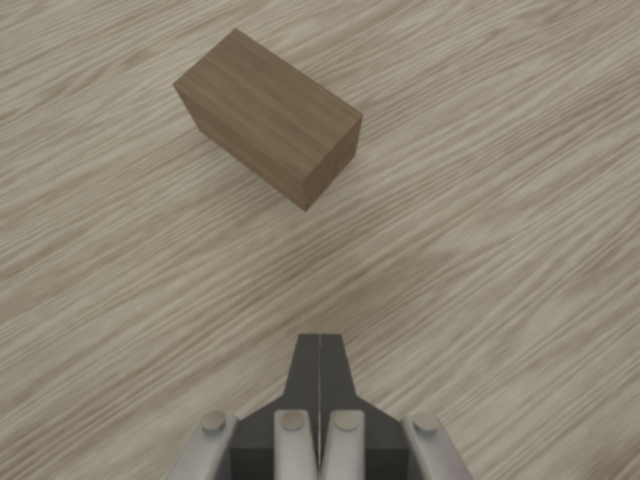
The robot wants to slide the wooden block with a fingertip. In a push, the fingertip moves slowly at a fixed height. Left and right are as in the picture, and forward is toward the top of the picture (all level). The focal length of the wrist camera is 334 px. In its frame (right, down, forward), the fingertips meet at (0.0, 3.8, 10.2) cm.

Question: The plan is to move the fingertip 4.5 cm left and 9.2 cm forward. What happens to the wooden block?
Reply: It slides, and turns clockwise by about 15° (seen from above).

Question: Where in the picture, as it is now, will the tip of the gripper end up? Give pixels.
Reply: (203, 109)

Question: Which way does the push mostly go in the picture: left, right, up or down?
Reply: up

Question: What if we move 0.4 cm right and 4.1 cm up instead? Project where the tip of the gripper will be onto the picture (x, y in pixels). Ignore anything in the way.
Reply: (339, 383)

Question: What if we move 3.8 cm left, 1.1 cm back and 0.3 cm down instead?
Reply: (196, 403)

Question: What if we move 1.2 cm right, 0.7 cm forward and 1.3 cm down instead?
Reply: (355, 340)
